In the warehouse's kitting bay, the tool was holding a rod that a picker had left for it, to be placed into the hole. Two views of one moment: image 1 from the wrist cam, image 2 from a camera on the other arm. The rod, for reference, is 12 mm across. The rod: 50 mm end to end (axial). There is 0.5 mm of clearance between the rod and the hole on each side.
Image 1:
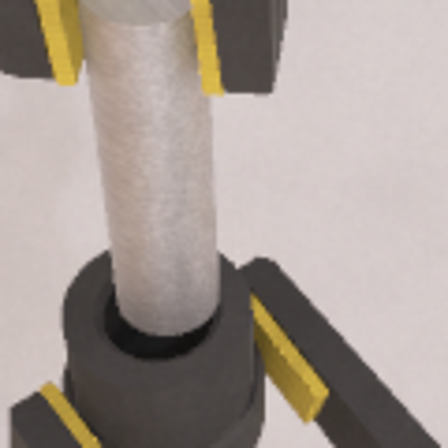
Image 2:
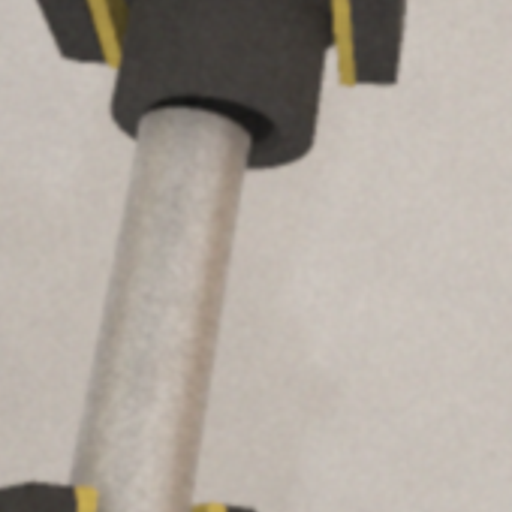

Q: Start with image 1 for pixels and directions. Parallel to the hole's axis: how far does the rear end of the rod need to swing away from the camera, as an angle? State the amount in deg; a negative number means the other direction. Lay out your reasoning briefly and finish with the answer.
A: If it were straight, the rod would be seen about 36° from end-on
It's seen about 36° from end-on
Its rear end leans 36 - 36 = 0°
Final answer: 0
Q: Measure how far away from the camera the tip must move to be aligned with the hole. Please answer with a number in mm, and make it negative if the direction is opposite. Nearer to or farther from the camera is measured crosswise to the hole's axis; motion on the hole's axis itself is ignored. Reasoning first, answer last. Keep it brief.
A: Image 1: tip at (168, 294), hole at (158, 310)
Image 2: tip at (195, 133), hole at (213, 127)
Let g be the gap along the axis, d the offset away from image 1's camera, and s the offset to the right in image 1
s ≈ 1.4 mm
In image 1 it looks 1.8 mm out along the axis: 0.58 g + 0.82 d - 0.01 s = 1.8
In image 2 it looks 1.0 mm out along the axis: 0.9 g + 0.41 d - 0.12 s = 1.0
Solving: g = 0.4 mm, d = 1.9 mm
Final answer: -1.9
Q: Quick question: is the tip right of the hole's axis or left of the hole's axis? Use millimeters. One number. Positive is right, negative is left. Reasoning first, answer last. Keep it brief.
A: Tip at (168, 294), hole at (158, 310)
Gap along the axis ≈ 0.5 mm
Pushed straight in, it lands at (168, 296)
Its miss has a component of 11.7 px right
Scale that way ≈ 8.61 px/mm
Offset = 11.7 / 8.61 = 1.4 mm
Final answer: +1.4
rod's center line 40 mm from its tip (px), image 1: (147, 55)
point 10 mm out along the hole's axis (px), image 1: (153, 259)
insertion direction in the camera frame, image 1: [-0.11, 0.62, 0.78]
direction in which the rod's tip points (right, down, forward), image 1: [-0.10, 0.62, 0.78]
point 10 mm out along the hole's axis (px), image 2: (199, 210)
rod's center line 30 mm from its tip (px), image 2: (147, 397)
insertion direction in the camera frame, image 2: [0.05, -0.92, 0.39]
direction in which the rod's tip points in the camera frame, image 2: [0.05, -0.92, 0.39]
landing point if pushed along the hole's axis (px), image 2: (196, 129)
